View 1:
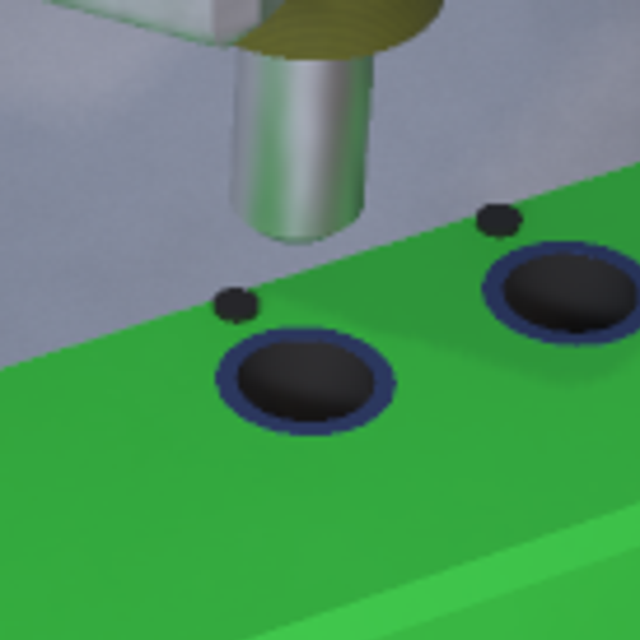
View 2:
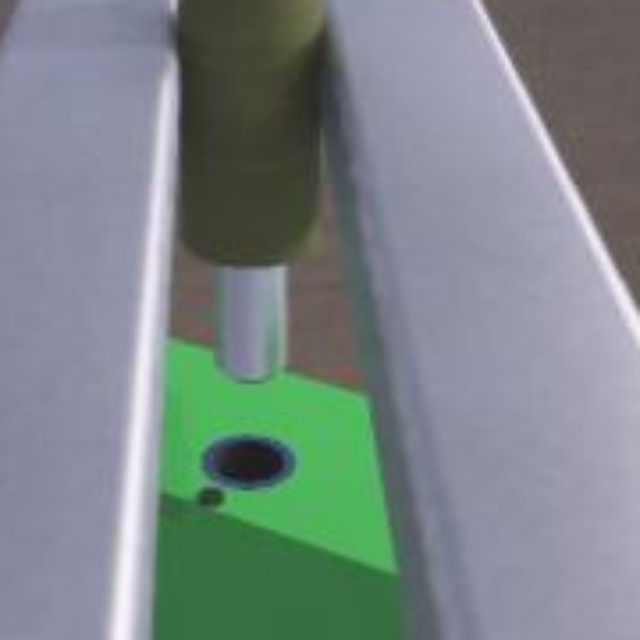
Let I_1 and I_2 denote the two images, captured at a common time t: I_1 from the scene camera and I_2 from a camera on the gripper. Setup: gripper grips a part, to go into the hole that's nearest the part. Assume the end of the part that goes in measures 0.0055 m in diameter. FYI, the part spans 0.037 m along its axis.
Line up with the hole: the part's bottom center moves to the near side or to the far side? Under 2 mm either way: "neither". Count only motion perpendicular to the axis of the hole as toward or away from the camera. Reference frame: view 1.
neither
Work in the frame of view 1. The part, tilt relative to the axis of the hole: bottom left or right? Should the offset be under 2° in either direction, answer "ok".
ok
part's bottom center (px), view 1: [295, 216]
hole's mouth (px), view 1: [305, 381]
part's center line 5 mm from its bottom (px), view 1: [301, 112]
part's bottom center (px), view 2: [250, 371]
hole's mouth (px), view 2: [248, 461]
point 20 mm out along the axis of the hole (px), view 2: [247, 221]
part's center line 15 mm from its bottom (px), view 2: [250, 187]
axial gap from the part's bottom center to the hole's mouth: 8.1 mm
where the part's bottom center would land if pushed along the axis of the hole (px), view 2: [250, 468]
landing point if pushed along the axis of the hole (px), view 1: [285, 376]
